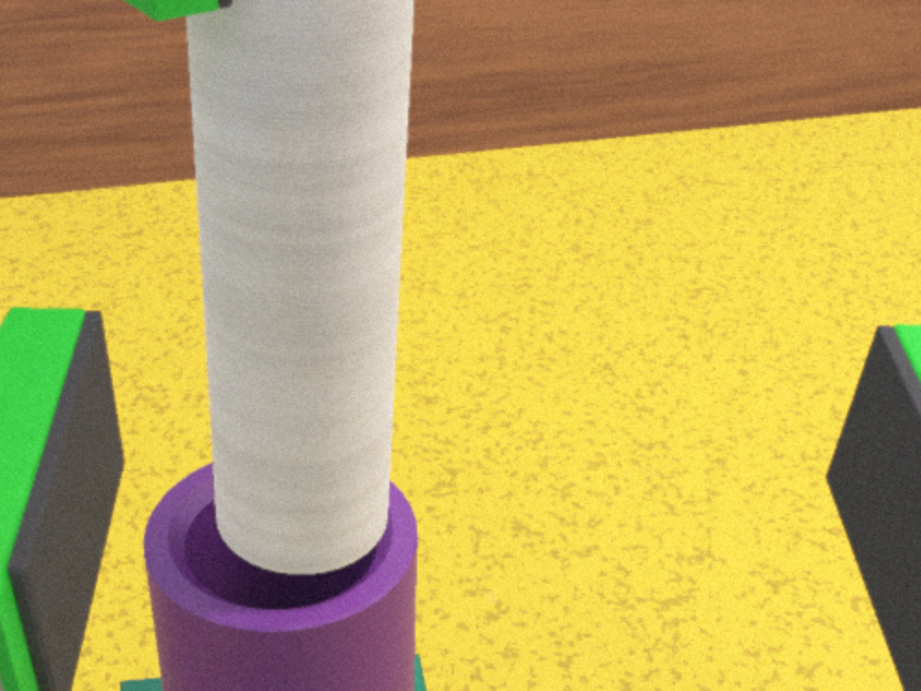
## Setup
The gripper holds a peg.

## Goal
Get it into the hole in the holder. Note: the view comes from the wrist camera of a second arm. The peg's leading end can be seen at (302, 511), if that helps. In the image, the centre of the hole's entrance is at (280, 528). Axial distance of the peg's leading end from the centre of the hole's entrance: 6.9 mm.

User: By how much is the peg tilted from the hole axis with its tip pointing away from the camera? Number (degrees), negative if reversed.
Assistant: 3

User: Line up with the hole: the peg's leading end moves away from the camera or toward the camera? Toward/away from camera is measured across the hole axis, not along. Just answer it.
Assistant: away

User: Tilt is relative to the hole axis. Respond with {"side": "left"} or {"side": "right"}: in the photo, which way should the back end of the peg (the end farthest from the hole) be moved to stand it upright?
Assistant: {"side": "left"}

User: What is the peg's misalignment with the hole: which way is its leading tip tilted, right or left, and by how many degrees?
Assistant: Left, 2 degrees
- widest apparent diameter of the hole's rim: 195 px
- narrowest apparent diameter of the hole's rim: 129 px
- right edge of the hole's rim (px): (377, 523)
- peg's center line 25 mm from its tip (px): (301, 355)
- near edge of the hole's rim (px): (283, 598)
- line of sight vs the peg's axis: 47°
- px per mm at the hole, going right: 7.4
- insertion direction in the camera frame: [0.01, 0.83, 0.56]
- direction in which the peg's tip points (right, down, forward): [-0.02, 0.80, 0.60]
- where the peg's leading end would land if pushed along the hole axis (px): (303, 551)
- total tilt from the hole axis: 3°
